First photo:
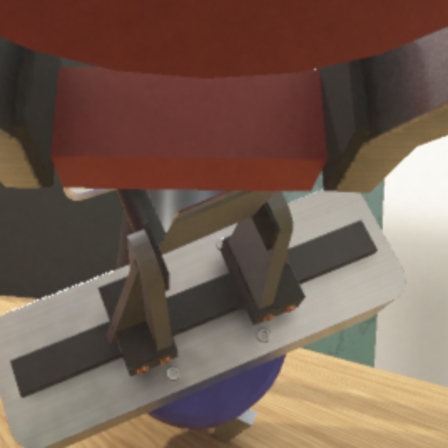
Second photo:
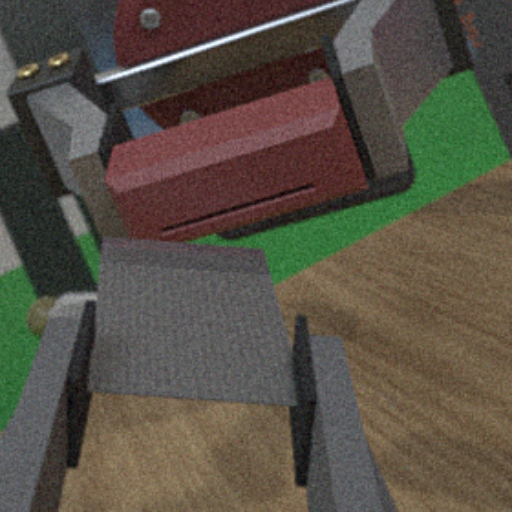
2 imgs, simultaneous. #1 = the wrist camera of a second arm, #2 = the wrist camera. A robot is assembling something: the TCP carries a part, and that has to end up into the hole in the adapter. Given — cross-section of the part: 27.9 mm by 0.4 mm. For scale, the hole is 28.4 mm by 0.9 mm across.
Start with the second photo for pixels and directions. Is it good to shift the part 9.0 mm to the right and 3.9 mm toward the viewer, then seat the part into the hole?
No. Swing the part's rear end 5° to the left and 8° away from the viewer, pivoting on its tip. Twist it 26° anticlockwise, as seen from its rear end. Then make that move, and push it straight in.
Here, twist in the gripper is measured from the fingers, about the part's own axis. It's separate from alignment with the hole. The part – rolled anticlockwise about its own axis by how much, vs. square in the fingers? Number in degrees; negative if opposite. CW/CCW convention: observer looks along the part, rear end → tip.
-3
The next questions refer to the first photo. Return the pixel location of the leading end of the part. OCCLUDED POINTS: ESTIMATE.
(244, 184)
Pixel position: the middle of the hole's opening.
(193, 170)
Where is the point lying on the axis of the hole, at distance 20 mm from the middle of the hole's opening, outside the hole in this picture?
(190, 208)
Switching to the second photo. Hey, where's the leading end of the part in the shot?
(183, 243)
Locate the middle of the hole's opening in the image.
(236, 209)
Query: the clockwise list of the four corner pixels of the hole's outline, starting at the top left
(161, 229), (310, 184), (311, 189), (163, 233)
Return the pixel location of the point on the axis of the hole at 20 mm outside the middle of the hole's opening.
(236, 273)
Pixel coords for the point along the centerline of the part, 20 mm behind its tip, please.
(188, 297)
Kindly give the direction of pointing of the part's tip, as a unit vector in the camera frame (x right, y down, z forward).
[-0.02, -0.19, 0.98]
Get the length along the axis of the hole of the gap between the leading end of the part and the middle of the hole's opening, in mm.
5.9
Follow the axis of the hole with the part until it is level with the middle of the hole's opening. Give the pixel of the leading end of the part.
(184, 226)
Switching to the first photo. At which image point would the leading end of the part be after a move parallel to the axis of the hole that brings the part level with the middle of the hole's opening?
(247, 172)
